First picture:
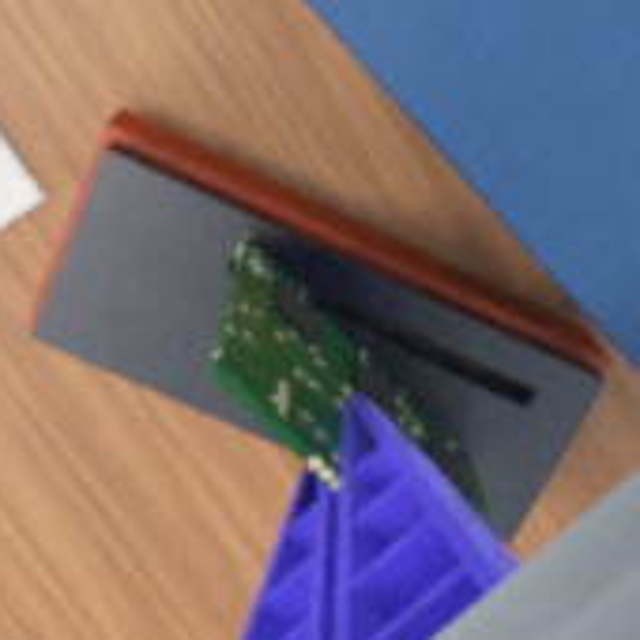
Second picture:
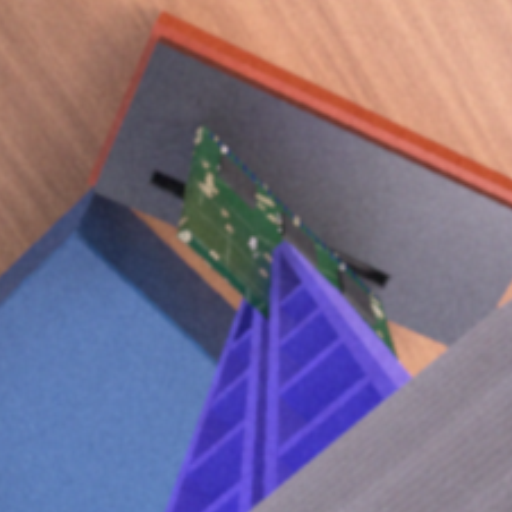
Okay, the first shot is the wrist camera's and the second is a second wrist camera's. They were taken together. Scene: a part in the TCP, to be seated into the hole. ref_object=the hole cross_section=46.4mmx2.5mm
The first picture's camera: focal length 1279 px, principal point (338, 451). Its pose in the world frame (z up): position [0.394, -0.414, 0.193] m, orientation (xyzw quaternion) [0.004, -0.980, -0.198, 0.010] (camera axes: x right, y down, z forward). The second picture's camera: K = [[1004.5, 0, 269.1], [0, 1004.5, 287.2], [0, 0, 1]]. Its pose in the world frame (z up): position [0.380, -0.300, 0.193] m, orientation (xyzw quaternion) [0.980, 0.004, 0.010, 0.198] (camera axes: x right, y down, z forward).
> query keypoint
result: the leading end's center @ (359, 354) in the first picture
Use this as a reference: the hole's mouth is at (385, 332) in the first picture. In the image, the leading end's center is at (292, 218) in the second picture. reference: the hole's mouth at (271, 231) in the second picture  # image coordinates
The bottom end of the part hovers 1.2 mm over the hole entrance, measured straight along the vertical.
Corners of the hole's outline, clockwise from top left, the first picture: (236, 254), (534, 391), (526, 406), (228, 270)
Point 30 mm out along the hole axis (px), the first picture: (398, 409)
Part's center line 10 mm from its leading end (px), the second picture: (294, 237)
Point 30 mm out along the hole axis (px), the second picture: (275, 297)
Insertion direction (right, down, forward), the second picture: [-0.02, -0.39, 0.92]
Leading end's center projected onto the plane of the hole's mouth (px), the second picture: (292, 215)
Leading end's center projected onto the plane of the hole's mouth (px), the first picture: (359, 351)
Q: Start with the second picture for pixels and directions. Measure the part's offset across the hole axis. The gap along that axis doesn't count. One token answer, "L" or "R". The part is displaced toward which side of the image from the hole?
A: R
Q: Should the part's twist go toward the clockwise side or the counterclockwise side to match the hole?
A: counterclockwise
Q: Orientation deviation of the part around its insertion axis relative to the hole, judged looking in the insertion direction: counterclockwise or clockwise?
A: clockwise
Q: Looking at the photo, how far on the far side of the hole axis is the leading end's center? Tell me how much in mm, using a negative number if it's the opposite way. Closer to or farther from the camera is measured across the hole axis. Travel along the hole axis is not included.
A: -2.5
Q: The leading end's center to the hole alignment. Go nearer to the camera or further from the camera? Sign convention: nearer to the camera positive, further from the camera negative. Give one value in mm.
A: -2.5
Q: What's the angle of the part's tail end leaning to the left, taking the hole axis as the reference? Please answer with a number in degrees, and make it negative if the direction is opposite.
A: 0
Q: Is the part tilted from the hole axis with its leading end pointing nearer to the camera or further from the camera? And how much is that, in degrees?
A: 0 degrees
